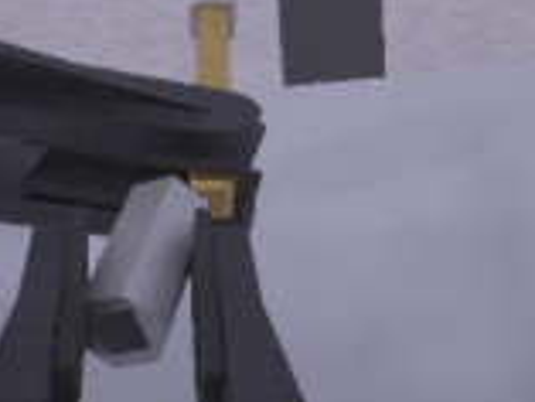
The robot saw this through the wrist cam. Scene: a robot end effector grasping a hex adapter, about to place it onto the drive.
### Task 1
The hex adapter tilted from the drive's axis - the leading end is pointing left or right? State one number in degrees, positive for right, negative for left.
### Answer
11
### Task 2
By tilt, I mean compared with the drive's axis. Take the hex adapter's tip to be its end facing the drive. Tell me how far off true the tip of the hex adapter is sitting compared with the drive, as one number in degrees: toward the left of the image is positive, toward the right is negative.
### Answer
-11°
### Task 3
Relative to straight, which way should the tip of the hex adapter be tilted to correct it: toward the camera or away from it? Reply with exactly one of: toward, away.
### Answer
away
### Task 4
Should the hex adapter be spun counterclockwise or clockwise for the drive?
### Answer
Clockwise
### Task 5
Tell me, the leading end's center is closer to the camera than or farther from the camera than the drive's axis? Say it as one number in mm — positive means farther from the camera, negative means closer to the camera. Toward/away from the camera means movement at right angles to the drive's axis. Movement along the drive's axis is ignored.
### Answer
-1
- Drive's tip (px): [211, 202]
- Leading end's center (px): [169, 210]
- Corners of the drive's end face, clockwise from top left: [194, 186], [229, 187], [227, 217], [192, 216]
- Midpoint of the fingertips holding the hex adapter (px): [140, 251]
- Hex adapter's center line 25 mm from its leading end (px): [124, 317]
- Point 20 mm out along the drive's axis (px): [210, 278]
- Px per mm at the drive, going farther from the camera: 5.7
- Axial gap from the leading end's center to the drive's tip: 4 mm
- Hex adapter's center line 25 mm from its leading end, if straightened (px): [161, 312]
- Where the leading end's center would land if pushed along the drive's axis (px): [170, 196]
